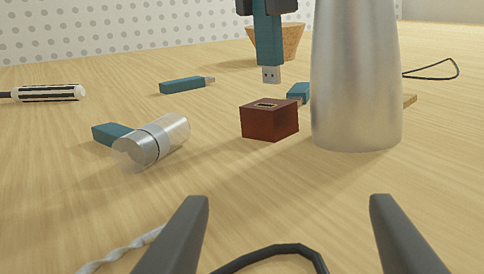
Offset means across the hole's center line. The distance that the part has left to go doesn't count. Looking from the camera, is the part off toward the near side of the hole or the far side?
Far side
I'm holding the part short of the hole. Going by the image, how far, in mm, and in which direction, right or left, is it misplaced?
5.1 mm, right
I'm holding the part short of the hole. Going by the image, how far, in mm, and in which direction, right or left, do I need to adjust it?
5.1 mm, left
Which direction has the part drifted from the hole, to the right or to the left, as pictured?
It has drifted to the right.
